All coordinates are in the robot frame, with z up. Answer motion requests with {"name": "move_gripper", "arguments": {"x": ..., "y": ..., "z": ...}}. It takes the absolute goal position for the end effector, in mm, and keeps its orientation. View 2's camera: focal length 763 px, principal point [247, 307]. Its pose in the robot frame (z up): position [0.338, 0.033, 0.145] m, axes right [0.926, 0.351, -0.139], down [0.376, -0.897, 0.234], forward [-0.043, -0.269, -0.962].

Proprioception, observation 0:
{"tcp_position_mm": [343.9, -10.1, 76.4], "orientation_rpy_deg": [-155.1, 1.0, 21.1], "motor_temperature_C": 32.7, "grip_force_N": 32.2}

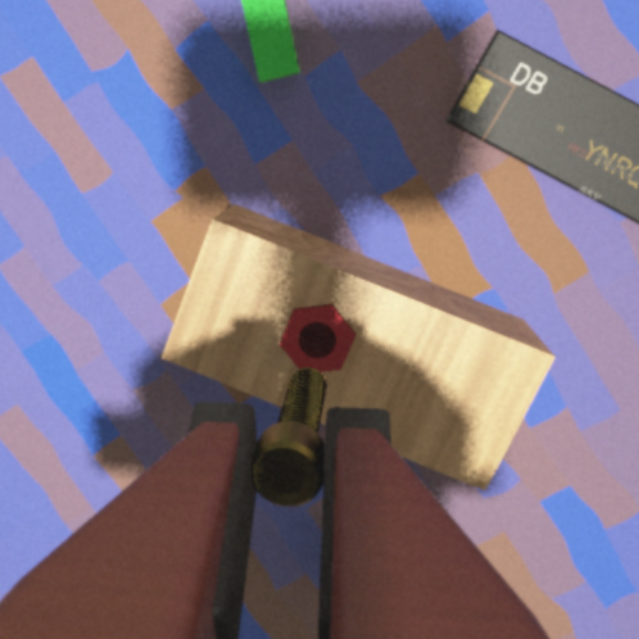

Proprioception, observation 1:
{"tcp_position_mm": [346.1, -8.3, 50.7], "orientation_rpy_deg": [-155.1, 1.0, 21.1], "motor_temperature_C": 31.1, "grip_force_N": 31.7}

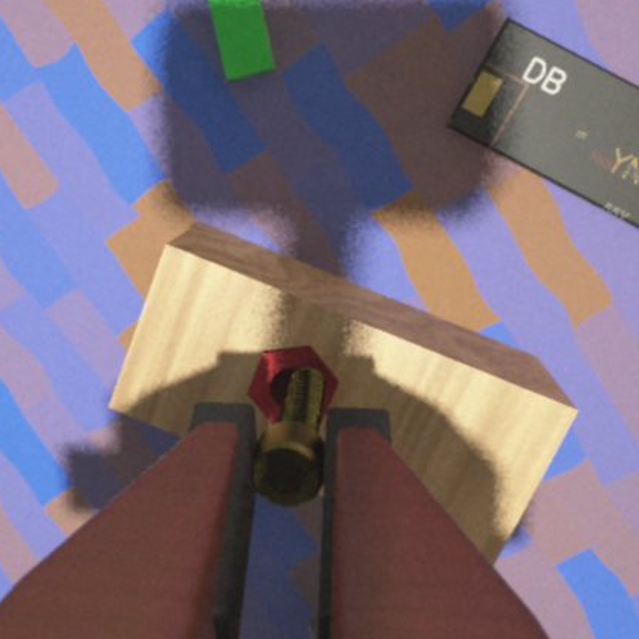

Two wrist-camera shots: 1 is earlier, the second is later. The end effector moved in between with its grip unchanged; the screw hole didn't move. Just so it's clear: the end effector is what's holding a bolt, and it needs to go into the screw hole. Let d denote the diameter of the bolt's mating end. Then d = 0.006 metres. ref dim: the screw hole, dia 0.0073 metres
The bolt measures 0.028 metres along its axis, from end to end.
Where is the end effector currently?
[346.1, -8.3, 50.7]

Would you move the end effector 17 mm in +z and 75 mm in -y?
{"name": "move_gripper", "arguments": {"x": 346.1, "y": -83.3, "z": 67.7}}

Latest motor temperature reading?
31.1 C
